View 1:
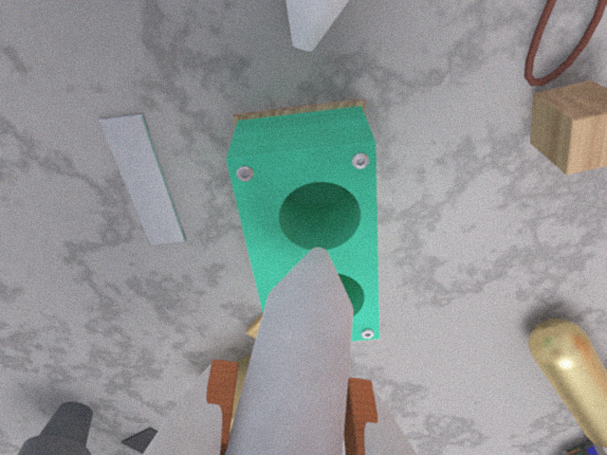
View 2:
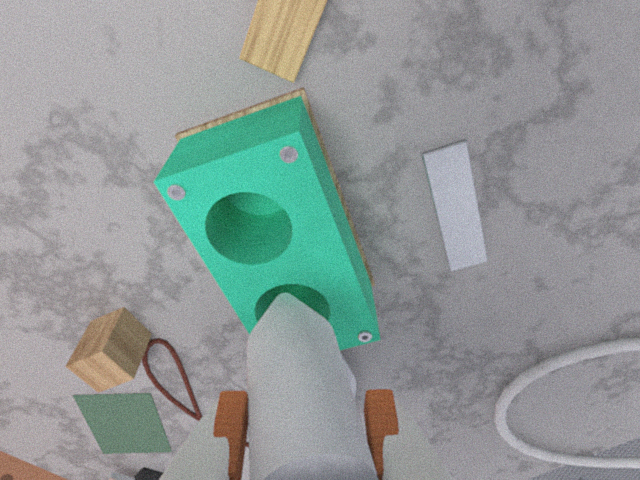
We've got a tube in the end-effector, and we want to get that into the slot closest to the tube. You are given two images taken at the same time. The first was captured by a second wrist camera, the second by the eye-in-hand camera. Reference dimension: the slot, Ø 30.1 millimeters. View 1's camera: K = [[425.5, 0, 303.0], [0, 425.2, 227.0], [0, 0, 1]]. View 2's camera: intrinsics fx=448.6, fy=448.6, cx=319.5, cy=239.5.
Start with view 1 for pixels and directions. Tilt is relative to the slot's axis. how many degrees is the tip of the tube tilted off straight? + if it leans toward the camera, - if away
+5°
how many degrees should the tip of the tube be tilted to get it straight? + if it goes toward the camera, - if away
-5°
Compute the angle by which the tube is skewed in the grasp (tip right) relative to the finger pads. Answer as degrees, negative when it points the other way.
8
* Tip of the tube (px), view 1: (319, 254)
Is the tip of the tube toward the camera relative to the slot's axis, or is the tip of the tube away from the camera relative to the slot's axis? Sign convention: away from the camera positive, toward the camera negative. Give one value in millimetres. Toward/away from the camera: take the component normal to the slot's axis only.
12
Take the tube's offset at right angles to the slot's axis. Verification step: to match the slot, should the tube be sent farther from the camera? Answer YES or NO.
NO
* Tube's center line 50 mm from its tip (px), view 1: (297, 377)
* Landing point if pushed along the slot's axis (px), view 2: (285, 290)
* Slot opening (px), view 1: (319, 218)
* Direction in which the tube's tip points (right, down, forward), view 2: [-0.16, -0.44, 0.89]
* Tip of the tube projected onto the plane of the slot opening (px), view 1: (318, 244)
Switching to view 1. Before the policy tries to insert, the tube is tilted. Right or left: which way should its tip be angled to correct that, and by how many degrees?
Left, 10 degrees
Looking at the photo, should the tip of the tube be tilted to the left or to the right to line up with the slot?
To the left.
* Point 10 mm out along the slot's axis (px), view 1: (321, 234)
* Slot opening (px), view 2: (292, 313)
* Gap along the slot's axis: 6 mm
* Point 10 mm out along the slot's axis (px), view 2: (291, 331)
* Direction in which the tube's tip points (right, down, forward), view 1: [0.15, -0.65, 0.75]
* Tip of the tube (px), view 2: (284, 301)
